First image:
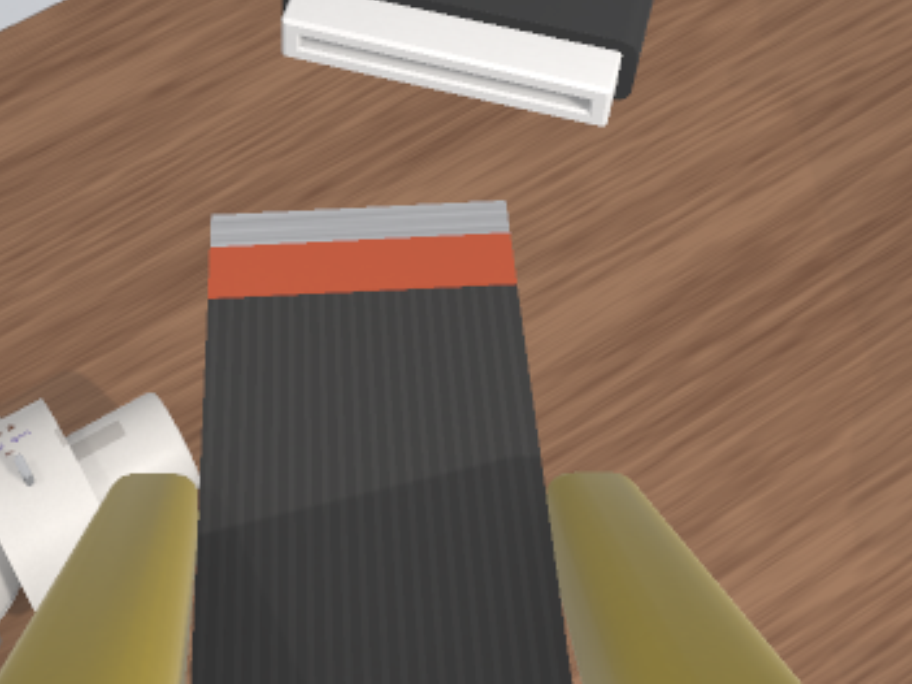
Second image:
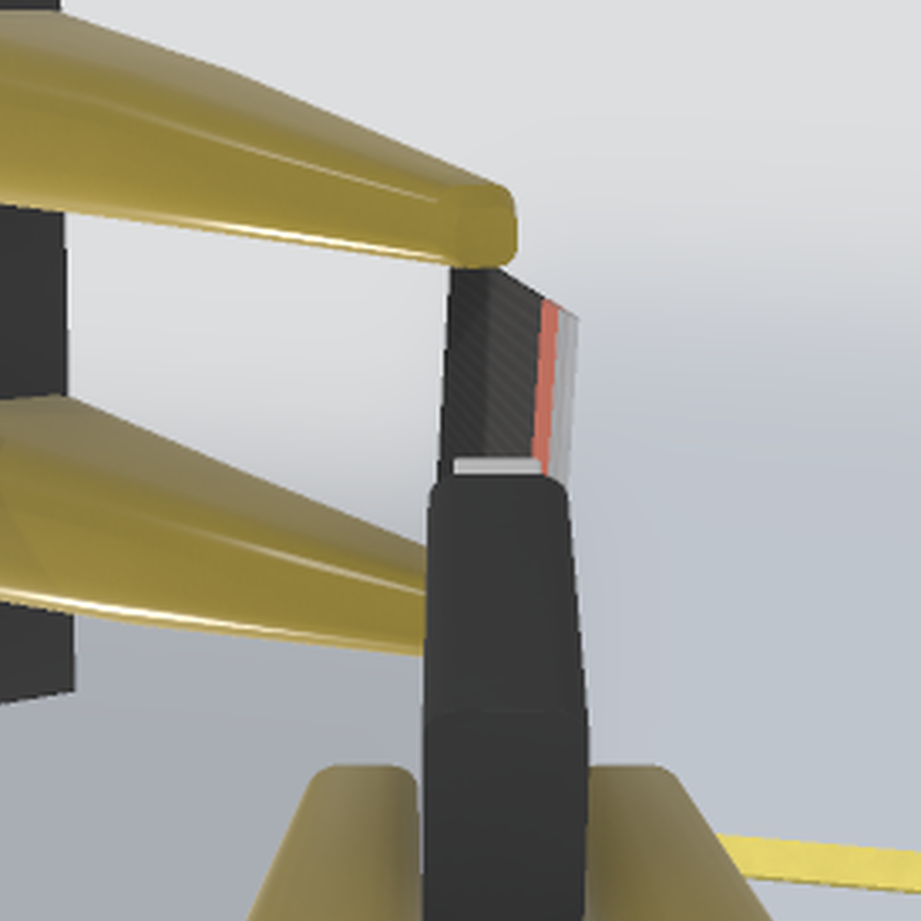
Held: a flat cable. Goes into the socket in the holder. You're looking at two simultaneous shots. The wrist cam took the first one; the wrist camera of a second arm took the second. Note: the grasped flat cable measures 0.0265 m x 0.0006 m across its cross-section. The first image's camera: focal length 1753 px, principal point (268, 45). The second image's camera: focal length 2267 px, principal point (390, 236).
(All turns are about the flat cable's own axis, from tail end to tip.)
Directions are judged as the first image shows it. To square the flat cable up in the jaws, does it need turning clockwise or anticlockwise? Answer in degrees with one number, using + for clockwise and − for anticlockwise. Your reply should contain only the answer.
4
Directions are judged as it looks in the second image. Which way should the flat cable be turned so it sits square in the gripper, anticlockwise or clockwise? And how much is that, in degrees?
anticlockwise, 4 deg
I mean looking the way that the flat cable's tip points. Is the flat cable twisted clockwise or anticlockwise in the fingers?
anticlockwise
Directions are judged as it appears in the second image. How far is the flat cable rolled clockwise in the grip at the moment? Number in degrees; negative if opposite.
4
